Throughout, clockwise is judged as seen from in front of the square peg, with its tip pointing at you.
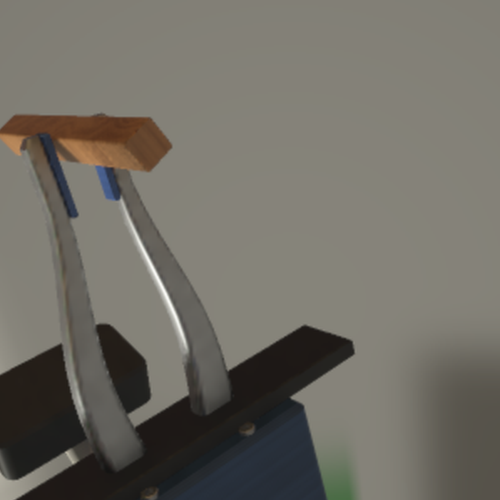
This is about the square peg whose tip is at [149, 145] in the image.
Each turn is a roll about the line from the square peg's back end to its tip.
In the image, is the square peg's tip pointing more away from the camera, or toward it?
toward
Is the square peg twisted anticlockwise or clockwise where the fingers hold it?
anticlockwise
